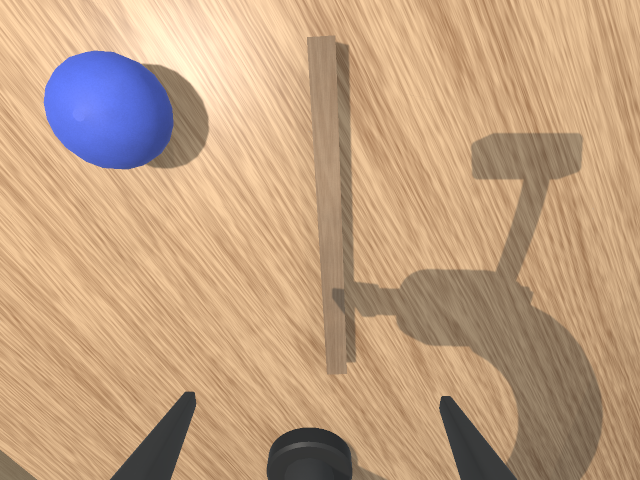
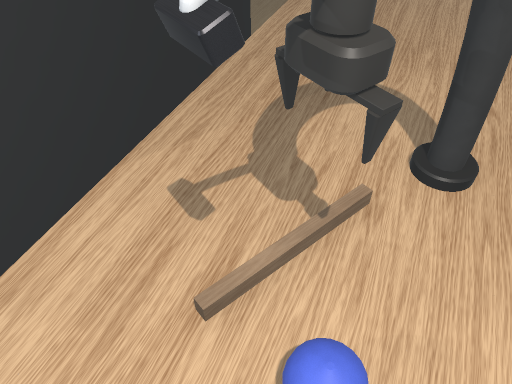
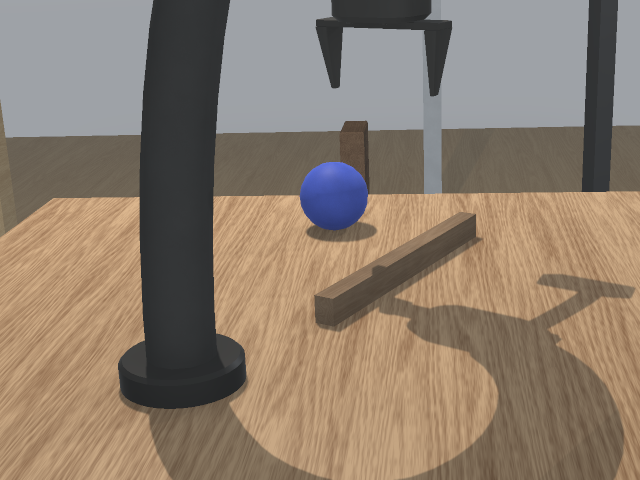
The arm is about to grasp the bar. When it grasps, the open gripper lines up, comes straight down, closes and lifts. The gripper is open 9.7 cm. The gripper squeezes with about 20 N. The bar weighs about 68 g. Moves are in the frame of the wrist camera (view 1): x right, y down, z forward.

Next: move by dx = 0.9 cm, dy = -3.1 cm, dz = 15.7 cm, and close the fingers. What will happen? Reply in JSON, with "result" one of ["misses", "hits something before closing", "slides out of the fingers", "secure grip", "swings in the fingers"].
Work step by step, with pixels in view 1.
Open fingertips: [272, 278] and [388, 280]
Their height above the table: 1.2 cm
Way in: clear.
The fingers overlap it by 1.2 cm from their tips.
Width at the pads: 1.7 cm
Once gripped, the pads press on it head-on.
Weight: about 68 g
Center of mass: [330, 229], 4.4 cm horizontally from the middle of where it's gripped
The pads can hold that.
Answer: {"result": "secure grip"}

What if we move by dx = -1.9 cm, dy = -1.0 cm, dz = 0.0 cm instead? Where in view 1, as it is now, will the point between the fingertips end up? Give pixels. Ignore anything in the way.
[270, 375]

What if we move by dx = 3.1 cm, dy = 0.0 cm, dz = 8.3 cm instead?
[367, 341]

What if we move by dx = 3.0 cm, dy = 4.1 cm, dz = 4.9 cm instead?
[374, 436]

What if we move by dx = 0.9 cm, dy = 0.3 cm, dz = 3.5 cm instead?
[336, 374]

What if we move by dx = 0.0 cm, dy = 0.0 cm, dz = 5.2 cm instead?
[318, 357]

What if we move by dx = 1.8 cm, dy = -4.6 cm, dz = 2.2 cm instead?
[356, 278]

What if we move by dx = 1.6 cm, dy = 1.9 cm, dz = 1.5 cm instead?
[353, 429]

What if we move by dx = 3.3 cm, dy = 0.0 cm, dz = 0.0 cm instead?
[399, 399]
